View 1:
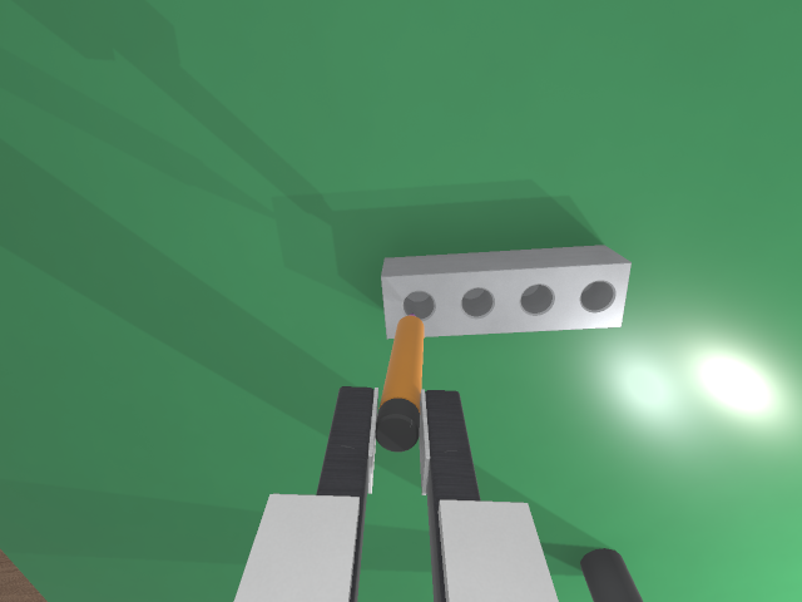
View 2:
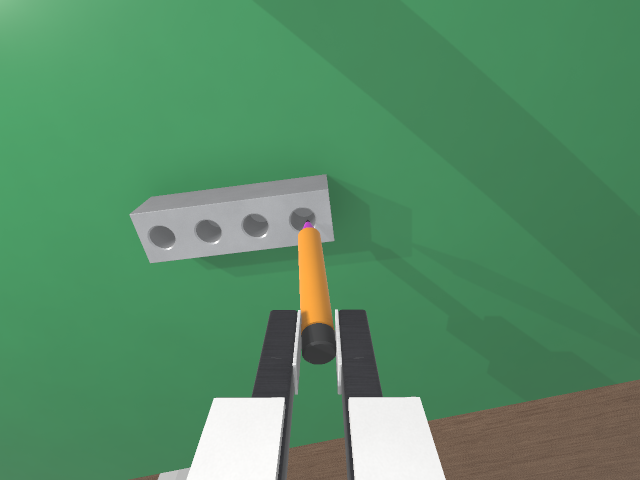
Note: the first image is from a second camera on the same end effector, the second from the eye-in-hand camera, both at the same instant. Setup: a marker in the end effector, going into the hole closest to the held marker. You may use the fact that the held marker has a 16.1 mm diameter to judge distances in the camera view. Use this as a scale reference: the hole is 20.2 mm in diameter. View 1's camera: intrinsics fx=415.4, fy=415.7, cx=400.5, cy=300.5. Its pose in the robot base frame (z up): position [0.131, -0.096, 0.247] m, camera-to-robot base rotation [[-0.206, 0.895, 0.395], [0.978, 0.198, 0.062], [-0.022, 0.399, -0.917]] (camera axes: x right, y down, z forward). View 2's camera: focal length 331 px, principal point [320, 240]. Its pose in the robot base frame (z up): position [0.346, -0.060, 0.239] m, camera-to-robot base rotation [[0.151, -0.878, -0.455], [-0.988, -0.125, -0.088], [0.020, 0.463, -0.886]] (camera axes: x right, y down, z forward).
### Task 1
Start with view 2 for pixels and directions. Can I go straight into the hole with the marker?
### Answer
No. Swing the marker's tail end 3 degrees left and 5 degrees closer to the camera, pivoting on its leading end. Move the marker 3.6 mm left and 3.1 mm farther from the camera. Then slide it straight in.
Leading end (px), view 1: [412, 314]
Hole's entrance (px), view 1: [418, 306]
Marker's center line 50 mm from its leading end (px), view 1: [408, 347]
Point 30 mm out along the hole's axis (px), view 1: [419, 327]
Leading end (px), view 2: [307, 220]
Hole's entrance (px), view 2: [303, 220]
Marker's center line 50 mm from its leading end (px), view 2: [311, 258]
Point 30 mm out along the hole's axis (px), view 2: [301, 238]
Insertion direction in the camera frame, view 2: [-0.02, -0.46, 0.89]
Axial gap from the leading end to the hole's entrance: 6.5 mm
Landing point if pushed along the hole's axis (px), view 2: [307, 217]
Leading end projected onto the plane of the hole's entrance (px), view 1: [412, 310]
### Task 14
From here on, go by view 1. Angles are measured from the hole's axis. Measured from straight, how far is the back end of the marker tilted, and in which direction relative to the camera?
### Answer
5°, toward the camera
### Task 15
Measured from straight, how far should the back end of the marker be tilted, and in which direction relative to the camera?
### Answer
5°, away from the camera
